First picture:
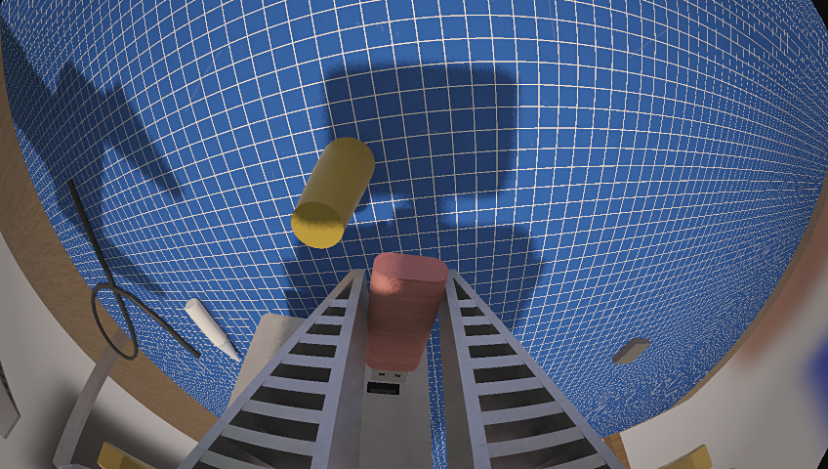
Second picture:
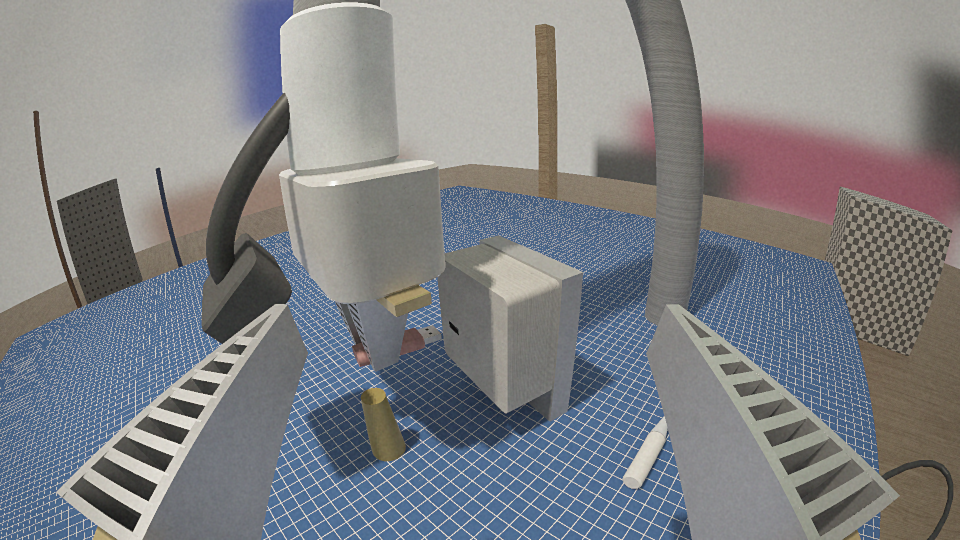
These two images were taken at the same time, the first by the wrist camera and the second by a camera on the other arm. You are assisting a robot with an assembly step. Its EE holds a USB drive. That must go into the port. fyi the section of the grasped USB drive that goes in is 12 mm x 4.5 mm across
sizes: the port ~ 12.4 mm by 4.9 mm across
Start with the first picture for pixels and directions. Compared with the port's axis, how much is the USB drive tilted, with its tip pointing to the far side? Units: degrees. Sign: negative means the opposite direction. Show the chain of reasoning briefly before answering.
If it were straight, the USB drive would be seen about 28° from end-on
It's seen about 27° from end-on
Its back end leans 28 - 27 = 1° to the near side, so its tip points to the far side
So: 1
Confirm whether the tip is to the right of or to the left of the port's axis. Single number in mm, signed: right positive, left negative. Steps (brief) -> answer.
Tip at [388, 376], port at [383, 388]
Gap along the axis ≈ 11.1 mm
Pushed straight in, it lands at [386, 389]
Its miss has a component of 3.2 px right
Scale that way ≈ 2.64 px/mm
Offset = 3.2 / 2.64 = 1.2 mm
So: 1.2
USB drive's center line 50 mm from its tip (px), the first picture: [409, 275]
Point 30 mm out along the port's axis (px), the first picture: [389, 346]
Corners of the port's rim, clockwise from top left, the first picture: [367, 381], [399, 384], [399, 395], [366, 392]
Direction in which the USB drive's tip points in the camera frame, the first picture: [-0.14, 0.80, 0.59]
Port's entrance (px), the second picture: [453, 328]
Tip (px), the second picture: [437, 332]
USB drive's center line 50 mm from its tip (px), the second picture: [360, 354]
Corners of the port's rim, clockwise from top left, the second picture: [448, 320], [458, 329], [458, 335], [449, 327]
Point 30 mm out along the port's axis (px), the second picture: [410, 343]
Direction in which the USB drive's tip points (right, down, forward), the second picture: [0.85, -0.21, 0.47]
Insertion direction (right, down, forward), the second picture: [0.84, -0.24, 0.48]
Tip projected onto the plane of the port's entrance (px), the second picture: [452, 326]
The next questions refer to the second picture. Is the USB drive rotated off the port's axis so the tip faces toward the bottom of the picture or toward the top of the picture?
Down
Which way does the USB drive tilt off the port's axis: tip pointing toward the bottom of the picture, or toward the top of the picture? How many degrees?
Down, 2 degrees
